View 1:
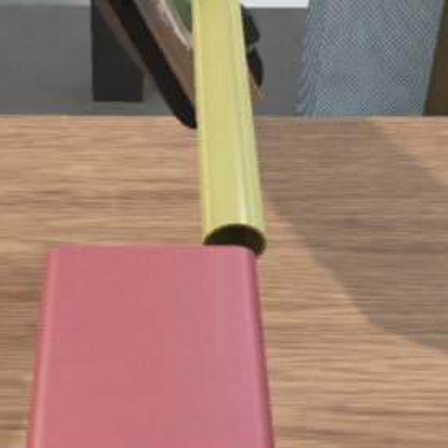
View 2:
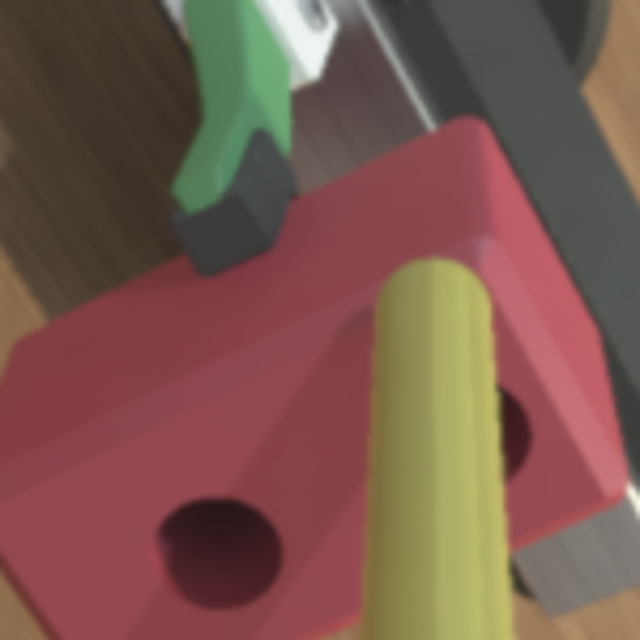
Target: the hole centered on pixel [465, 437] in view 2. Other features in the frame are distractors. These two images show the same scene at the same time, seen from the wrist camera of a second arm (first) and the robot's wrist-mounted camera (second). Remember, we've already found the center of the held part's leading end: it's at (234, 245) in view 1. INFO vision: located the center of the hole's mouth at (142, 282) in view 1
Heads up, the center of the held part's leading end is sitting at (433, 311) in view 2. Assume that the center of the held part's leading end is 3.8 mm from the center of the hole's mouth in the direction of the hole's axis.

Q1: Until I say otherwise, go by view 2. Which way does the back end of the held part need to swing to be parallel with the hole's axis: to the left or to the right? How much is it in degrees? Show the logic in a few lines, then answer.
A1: Tip at (433, 311)
30 mm back along its center line: (435, 498)
If it were straight, that would be at (441, 497)
The difference has a component of 6.2 px to the left
At about 15.28 px/mm, that's 6.2 / 15.28 = 0.4 mm
Its back end leans asin(0.4 / 30) = 1° that way, so its tip points to the right
Answer: Right, 1 degree

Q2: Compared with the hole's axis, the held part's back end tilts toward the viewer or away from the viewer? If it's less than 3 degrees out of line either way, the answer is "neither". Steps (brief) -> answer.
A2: Tip at (433, 311)
30 mm back along its center line: (435, 498)
If it were straight, that would be at (441, 497)
The difference has a component of 0.1 px away from the viewer
At about 13.41 px/mm, that's 0.1 / 13.41 = 0.0 mm
Its back end leans asin(0.0 / 30) = 0° that way
Answer: neither

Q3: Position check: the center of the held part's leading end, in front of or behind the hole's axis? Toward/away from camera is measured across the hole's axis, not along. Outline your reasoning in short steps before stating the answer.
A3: View 2: tip at (433, 311), hole at (465, 437)
View 1: tip at (234, 245), hole at (142, 282)
Let g be the gap along the axis, d the offset away from view 2's camera, and s the offset to the right in view 2
s ≈ -2.0 mm
In view 2 it looks -10.0 mm out along the axis: 0.46 g + 0.89 d + 0.01 s = -10.0
In view 1 it looks 5.3 mm out along the axis: 0.78 g - 0.27 d + 0.57 s = 5.3
Solving: g = 3.7 mm, d = -13.1 mm
Answer: In front
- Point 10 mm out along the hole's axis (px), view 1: (143, 230)
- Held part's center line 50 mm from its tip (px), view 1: (218, 36)
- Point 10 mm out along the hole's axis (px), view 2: (469, 496)
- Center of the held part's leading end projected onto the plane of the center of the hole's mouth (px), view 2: (432, 292)
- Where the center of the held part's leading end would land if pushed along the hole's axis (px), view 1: (236, 266)
